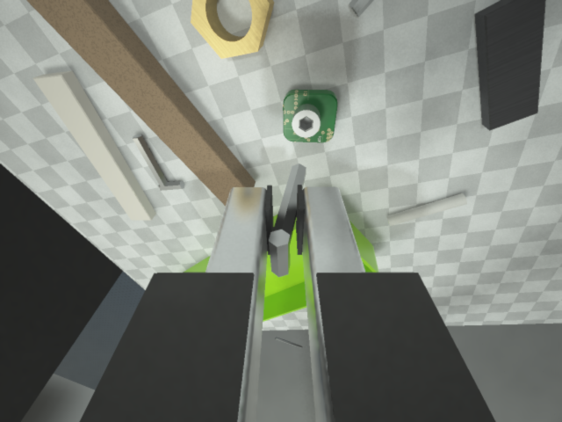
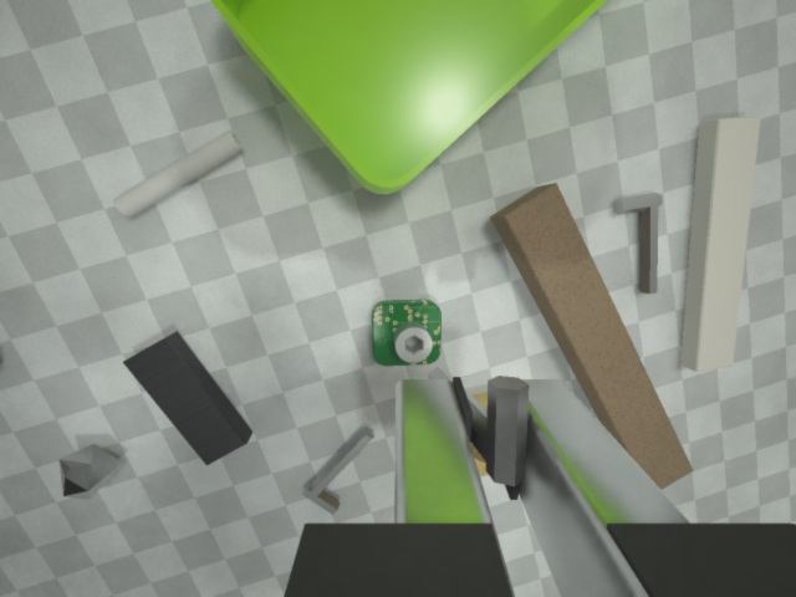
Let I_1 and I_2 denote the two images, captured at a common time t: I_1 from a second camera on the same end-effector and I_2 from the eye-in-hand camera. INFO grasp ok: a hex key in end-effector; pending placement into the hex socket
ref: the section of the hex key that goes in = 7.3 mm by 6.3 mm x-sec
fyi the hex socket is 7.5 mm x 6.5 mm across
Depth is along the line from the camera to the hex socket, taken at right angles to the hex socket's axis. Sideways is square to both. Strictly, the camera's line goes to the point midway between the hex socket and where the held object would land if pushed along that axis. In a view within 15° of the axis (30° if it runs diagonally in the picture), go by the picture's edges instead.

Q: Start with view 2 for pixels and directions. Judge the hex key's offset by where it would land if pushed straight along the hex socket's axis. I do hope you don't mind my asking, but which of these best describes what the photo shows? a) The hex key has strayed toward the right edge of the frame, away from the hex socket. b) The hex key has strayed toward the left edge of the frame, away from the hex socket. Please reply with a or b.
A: a
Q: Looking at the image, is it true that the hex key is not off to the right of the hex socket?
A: No
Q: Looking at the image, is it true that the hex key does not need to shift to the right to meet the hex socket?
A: Yes
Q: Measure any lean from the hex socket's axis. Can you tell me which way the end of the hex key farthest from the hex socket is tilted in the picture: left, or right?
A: Right
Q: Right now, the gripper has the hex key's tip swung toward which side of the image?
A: Left
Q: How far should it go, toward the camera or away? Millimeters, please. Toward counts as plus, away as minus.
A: -3.0 mm
